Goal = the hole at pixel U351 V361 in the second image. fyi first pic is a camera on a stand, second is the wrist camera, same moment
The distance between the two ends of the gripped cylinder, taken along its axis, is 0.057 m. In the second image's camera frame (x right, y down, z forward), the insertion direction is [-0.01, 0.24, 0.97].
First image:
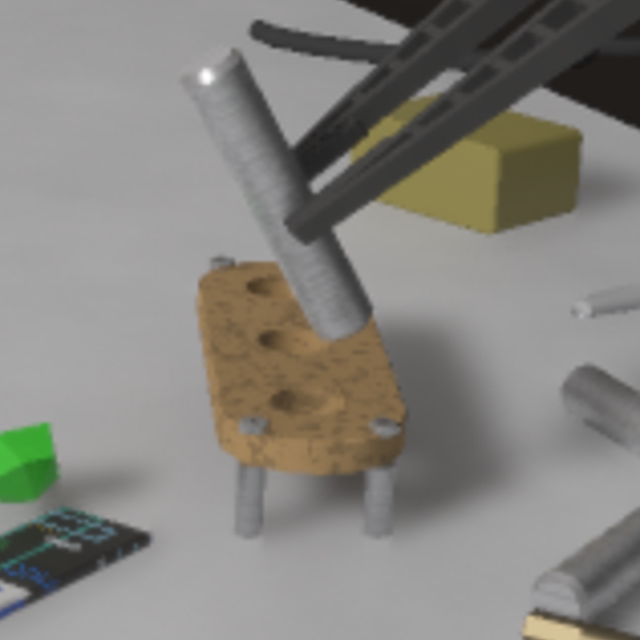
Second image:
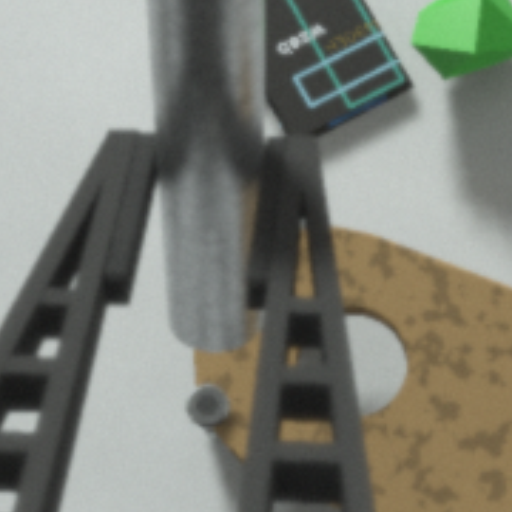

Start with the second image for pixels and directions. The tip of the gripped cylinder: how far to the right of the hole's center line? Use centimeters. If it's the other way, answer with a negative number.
-1.52

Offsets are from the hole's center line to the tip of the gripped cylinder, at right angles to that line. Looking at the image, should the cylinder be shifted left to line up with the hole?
No

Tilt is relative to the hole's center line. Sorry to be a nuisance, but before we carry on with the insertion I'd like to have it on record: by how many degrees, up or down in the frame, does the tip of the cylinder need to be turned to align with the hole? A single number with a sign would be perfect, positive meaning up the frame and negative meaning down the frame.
+29.7°

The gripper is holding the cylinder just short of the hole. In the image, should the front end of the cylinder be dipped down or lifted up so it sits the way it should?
up

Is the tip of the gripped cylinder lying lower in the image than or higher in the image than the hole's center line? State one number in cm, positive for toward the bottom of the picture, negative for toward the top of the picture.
-0.13

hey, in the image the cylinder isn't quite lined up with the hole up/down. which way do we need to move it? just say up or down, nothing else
down

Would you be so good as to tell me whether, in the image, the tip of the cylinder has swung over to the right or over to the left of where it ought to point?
It has swung 3.0° over to the left.
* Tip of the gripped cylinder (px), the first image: (347, 326)
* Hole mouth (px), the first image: (309, 401)
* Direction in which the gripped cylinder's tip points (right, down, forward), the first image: [0.35, 0.81, 0.47]
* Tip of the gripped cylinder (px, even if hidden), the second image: (216, 322)
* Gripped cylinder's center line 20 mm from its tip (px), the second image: (212, 201)
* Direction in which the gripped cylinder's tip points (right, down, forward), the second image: [-0.06, 0.69, 0.72]
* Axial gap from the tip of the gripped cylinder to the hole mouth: 1.98 cm
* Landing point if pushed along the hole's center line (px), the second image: (232, 350)
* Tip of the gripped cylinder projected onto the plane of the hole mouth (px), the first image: (340, 430)

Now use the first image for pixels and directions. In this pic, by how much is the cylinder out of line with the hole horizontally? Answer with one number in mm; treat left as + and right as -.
-6.0 mm

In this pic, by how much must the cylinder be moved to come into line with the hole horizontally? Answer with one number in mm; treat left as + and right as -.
+6.0 mm
